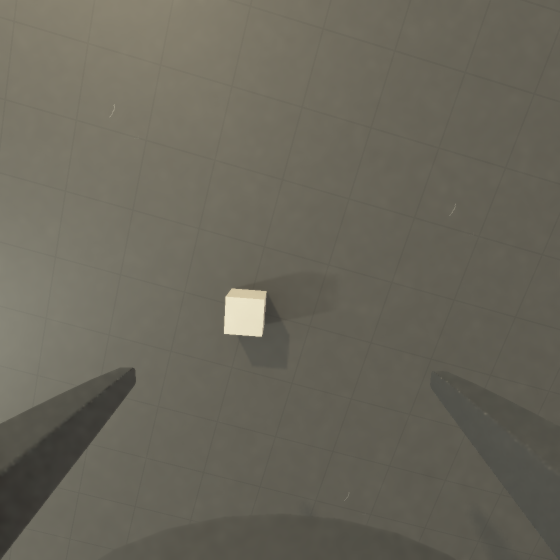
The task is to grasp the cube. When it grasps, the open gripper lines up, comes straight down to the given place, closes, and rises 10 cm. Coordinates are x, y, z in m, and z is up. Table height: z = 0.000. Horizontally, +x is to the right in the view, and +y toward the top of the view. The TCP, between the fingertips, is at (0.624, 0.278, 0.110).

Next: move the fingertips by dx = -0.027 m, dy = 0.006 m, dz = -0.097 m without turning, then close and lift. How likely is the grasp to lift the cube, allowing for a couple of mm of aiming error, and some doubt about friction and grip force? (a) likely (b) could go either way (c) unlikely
a

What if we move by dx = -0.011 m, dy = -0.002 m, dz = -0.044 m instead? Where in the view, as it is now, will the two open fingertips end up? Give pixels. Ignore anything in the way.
(152, 339) and (369, 341)

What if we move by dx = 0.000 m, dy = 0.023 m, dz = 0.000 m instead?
(130, 315) and (436, 318)

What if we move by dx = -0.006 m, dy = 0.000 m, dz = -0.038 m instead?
(158, 338) and (383, 340)

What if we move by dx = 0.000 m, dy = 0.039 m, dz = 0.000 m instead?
(126, 272) and (440, 275)

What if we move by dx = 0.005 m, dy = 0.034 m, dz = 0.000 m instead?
(141, 286) and (452, 289)

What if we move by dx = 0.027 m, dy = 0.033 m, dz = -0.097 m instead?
(239, 257) and (410, 258)

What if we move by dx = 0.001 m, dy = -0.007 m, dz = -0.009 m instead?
(148, 380) and (420, 383)

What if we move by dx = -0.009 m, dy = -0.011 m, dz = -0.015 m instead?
(133, 383) and (392, 386)
